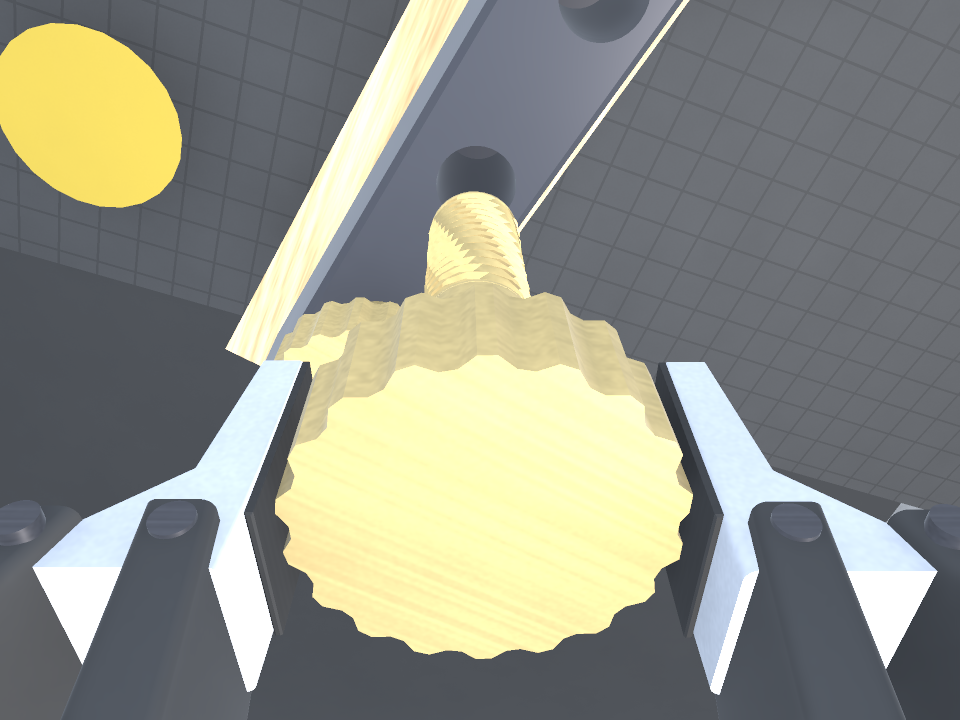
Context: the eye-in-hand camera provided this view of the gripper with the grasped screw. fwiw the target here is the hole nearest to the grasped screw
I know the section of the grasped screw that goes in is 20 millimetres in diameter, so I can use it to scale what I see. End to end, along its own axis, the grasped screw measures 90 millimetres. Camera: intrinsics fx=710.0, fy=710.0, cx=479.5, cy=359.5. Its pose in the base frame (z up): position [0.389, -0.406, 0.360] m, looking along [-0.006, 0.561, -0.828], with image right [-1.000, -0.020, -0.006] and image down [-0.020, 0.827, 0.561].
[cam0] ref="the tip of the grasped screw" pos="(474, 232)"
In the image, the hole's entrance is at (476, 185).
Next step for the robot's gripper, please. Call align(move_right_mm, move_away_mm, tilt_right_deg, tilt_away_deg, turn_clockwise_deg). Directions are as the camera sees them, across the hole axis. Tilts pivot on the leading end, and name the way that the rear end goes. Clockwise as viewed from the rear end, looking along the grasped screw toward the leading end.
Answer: align(0.2, 0.2, -2, 2, 0)
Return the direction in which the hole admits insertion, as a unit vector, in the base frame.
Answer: [0.00, 0.00, -1.00]
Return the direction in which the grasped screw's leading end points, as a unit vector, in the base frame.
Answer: [0.03, 0.03, -1.00]
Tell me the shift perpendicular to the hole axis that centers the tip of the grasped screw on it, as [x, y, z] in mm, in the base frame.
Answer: [-0.2, 0.2, 0.0]
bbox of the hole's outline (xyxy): [436, 146, 516, 222]
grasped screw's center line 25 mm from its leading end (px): (475, 282)
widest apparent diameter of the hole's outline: 80 px
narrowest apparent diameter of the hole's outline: 77 px
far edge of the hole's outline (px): (475, 223)
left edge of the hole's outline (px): (436, 184)
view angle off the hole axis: 20.4°
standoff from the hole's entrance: 29.5 mm
